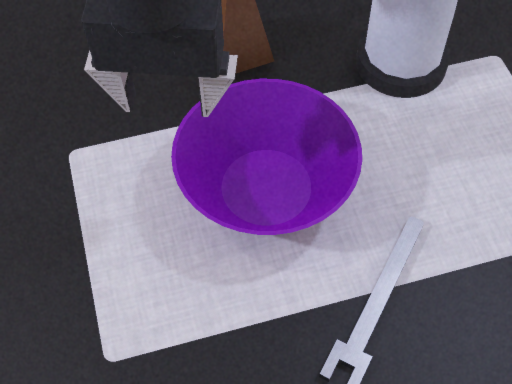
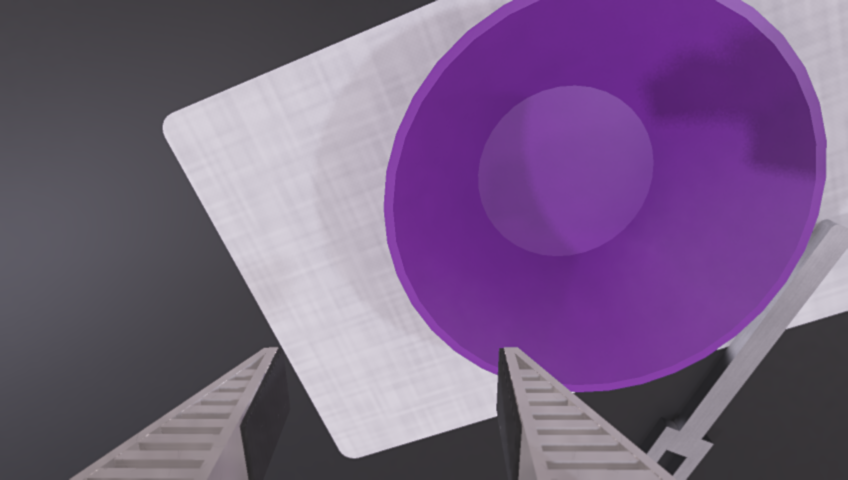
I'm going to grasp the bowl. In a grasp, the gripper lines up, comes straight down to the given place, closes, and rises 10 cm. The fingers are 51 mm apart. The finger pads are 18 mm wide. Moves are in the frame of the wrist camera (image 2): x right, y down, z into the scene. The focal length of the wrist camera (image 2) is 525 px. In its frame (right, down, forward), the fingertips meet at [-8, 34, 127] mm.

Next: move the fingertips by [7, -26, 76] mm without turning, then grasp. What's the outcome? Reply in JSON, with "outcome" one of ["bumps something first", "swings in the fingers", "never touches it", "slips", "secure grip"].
{"outcome": "swings in the fingers"}
